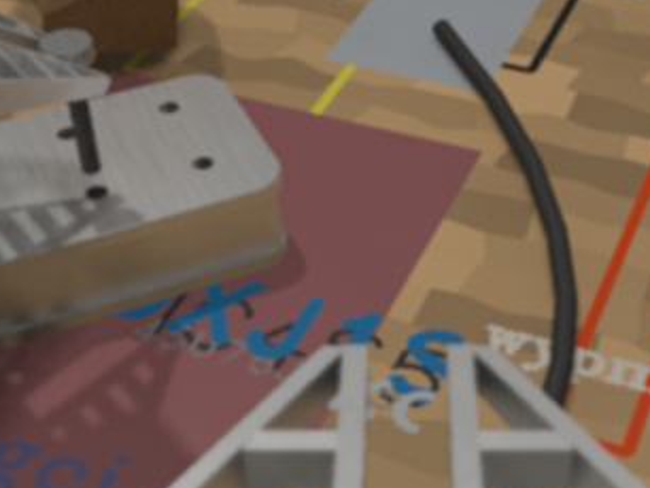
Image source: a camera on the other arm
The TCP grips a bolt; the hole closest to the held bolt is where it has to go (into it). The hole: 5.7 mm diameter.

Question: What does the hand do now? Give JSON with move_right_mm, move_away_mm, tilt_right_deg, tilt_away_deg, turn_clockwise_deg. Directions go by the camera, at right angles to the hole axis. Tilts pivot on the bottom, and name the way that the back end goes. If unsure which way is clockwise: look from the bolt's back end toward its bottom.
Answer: {"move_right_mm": 0.0, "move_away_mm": 0.1, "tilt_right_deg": 0, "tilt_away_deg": 0, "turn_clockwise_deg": 0}
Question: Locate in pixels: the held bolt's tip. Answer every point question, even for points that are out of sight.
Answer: (91, 169)
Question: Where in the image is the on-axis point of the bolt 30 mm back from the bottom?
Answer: (70, 64)
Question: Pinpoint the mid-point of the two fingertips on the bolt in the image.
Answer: (88, 70)
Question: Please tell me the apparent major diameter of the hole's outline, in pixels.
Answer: 23 px
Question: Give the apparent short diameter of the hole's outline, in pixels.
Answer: 14 px
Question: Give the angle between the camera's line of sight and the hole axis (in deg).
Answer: 54 deg
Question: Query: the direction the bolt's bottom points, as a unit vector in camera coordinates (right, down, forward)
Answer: [0.00, 0.72, 0.69]
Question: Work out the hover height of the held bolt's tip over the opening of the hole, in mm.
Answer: 7.0 mm
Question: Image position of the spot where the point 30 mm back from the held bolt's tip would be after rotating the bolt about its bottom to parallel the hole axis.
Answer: (70, 64)
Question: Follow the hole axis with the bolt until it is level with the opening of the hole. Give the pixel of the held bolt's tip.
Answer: (96, 192)
